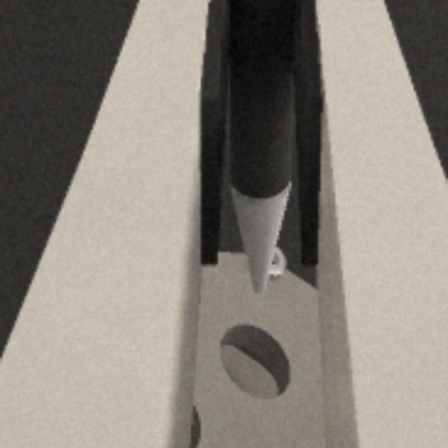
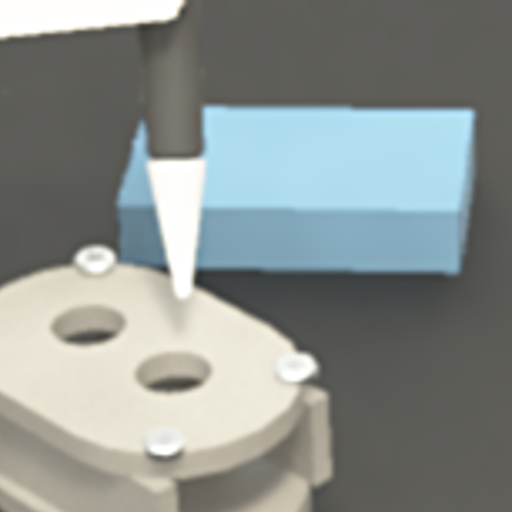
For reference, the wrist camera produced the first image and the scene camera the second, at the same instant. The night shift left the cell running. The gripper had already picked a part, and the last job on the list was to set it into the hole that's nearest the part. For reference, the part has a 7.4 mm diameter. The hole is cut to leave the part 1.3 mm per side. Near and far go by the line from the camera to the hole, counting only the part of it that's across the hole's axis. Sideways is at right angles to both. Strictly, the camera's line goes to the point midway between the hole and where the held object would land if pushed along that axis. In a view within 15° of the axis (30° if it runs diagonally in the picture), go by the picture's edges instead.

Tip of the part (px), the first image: [259, 288]
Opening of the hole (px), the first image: [255, 360]
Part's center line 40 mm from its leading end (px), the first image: [261, 15]
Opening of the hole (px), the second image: [173, 372]
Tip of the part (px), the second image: [183, 295]
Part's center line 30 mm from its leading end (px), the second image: [170, 47]
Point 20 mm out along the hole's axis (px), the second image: [160, 233]
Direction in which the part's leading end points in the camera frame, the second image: [0.03, 0.94, 0.34]
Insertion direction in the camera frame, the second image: [0.04, 0.71, 0.71]
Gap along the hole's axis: 9.0 mm
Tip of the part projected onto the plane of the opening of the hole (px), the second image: [188, 356]
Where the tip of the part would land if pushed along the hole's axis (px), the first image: [229, 338]
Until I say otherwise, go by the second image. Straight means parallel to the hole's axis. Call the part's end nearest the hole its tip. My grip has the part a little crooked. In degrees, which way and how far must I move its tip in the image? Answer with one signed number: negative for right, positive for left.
-2°
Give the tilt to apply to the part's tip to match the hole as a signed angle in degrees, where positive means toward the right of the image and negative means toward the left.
+2°
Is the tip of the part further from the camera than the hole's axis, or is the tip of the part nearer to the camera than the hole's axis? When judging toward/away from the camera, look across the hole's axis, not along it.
Further
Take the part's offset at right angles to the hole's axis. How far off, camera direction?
3.5 mm too far from the camera.
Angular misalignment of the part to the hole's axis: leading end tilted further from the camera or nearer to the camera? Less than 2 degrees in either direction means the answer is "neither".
Nearer
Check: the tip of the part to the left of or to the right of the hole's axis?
Right
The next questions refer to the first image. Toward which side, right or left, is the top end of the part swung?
left
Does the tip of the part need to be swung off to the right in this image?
No.
